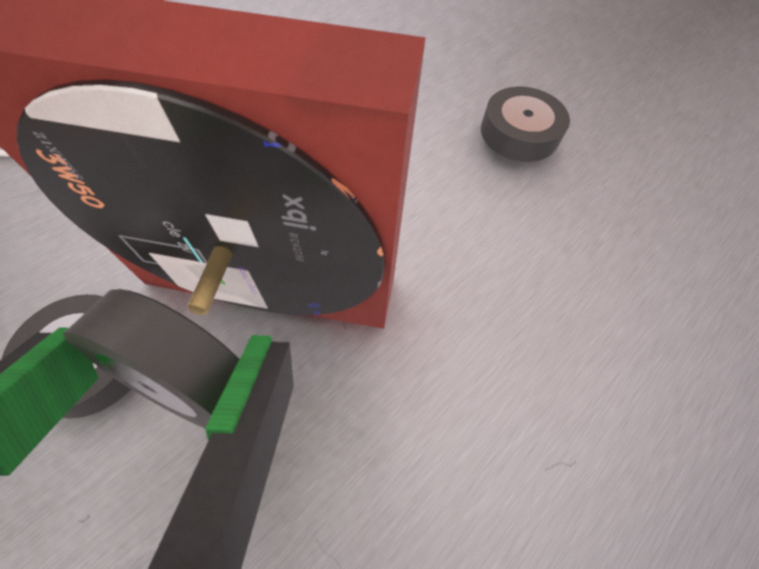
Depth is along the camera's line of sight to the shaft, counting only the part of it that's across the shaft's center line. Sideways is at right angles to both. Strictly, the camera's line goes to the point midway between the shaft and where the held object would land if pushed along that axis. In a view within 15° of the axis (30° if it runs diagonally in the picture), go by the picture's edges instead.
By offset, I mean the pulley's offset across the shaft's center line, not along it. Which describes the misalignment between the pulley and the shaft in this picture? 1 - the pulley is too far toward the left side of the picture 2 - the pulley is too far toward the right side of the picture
2
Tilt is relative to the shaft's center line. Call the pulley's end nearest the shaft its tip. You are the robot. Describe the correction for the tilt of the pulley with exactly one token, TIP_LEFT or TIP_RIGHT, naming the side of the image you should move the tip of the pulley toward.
TIP_LEFT
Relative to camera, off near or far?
Near
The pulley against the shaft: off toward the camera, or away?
toward the camera
